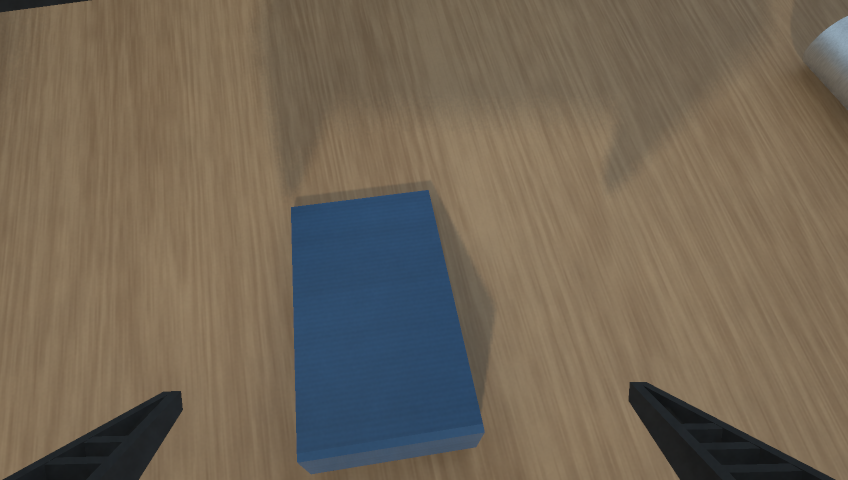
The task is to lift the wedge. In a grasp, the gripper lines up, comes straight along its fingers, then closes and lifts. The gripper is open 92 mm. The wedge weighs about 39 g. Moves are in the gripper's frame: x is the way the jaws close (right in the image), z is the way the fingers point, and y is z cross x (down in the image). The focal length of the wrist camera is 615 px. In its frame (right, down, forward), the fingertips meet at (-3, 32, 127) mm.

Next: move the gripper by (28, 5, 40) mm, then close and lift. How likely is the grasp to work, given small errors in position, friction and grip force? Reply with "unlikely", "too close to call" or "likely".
unlikely

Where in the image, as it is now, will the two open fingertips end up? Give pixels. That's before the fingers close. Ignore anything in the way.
(340, 344) and (677, 338)

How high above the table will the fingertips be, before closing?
9 mm
